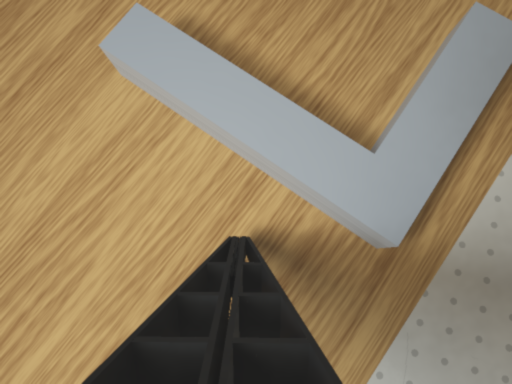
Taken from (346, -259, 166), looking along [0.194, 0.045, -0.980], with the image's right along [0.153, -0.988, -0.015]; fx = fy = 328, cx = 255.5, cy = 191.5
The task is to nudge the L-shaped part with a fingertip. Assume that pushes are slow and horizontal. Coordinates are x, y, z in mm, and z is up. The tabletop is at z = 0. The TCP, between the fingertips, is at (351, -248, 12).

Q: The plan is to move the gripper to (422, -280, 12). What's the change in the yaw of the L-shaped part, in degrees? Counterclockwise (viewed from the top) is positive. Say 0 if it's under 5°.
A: 0
